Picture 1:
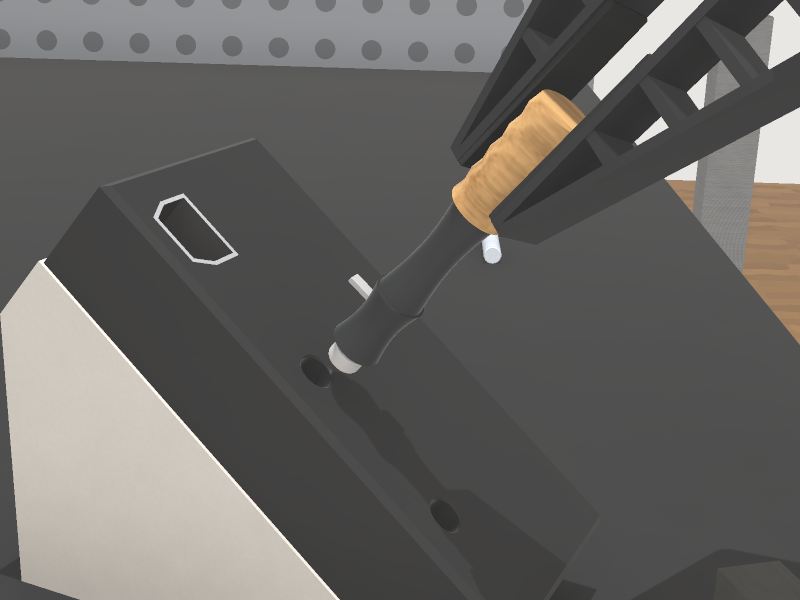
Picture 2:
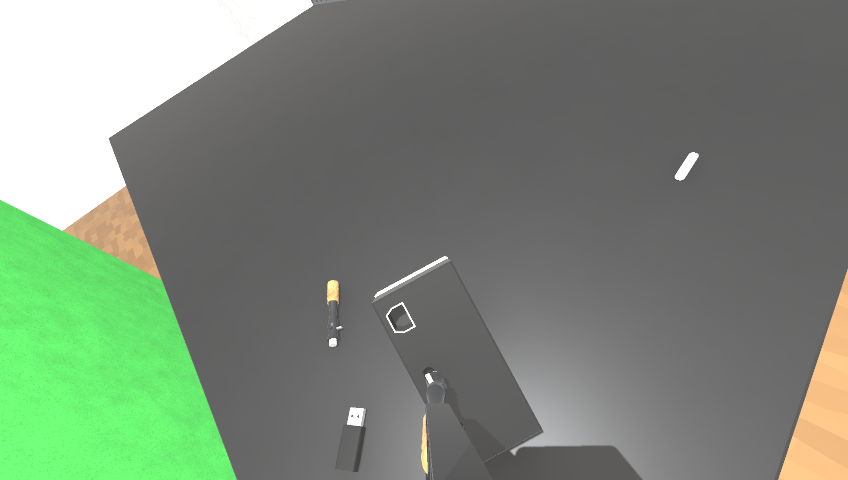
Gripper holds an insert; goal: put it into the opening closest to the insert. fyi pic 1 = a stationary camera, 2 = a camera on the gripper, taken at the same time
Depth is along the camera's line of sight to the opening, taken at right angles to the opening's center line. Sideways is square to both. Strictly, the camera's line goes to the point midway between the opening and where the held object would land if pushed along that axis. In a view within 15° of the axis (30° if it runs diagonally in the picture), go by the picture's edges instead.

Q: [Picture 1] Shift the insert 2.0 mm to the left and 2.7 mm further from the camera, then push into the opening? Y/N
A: No. That move goes the wrong way. Tilt the insert's tail end 2.9° further from the camera, pivoting on its tip. Move the insert 2.0 mm to the left and 2.7 mm nearer to the camera. Then slide it straight in.
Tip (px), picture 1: (342, 359)
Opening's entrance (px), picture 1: (317, 371)
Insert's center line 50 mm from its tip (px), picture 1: (497, 189)
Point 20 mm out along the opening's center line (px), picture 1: (378, 308)
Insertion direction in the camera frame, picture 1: [-0.61, 0.62, 0.50]
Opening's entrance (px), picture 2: (428, 373)
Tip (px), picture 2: (434, 377)
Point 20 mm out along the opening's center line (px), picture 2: (430, 389)
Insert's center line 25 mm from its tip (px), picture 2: (435, 399)
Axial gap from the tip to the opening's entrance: 4.3 mm
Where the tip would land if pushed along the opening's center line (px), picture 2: (434, 373)
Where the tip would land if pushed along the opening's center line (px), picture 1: (330, 372)
